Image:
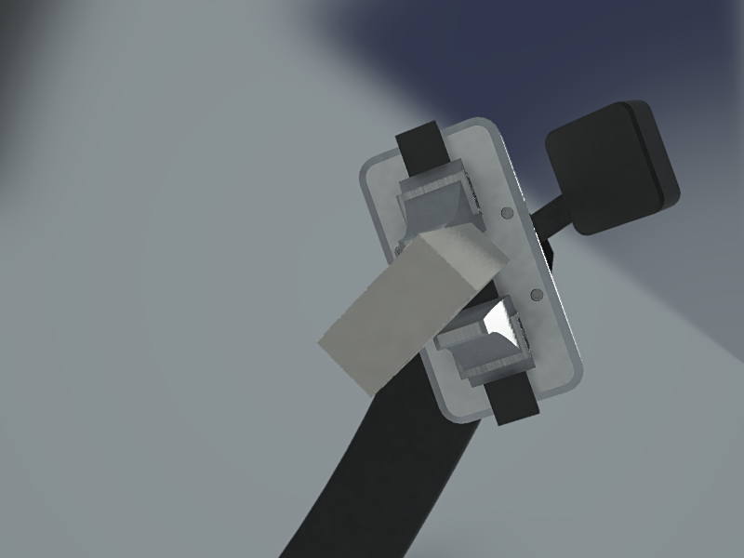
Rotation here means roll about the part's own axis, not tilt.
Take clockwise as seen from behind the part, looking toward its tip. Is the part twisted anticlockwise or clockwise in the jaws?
Clockwise

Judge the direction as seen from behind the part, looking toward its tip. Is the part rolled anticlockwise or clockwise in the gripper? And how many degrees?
26° clockwise

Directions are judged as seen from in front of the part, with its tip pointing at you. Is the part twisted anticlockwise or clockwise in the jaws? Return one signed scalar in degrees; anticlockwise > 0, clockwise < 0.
26

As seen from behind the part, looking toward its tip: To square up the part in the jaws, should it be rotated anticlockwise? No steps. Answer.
Yes
